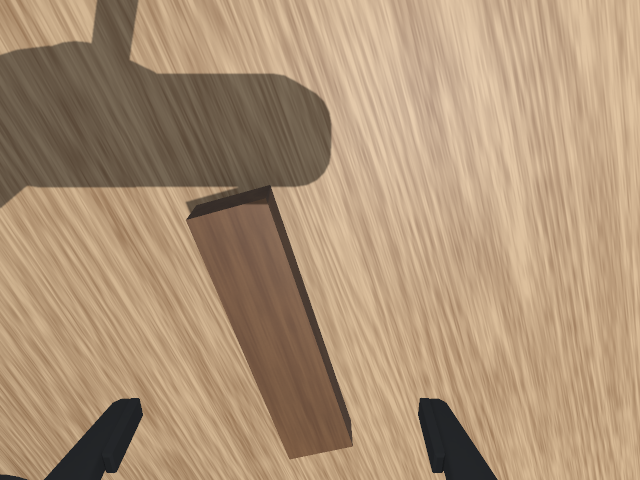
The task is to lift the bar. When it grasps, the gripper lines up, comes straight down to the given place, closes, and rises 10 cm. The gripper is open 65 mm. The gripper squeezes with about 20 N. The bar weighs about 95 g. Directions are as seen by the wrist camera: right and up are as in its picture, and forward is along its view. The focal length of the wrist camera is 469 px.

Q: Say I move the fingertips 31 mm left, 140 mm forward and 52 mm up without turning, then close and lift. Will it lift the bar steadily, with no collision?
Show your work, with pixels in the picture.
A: Open fingertips: [183, 216] and [304, 216]
Their height above the table: 6 mm
Way in: clear.
The fingers overlap it by 16 mm from their tips.
Width at the pads: 44 mm
Once gripped, the pads press on it about 15° from head-on.
Weight: about 95 g
Center of mass: [280, 335], 76 mm horizontally from the middle of where it's gripped
The pads can hold that.
Answer: Yes.
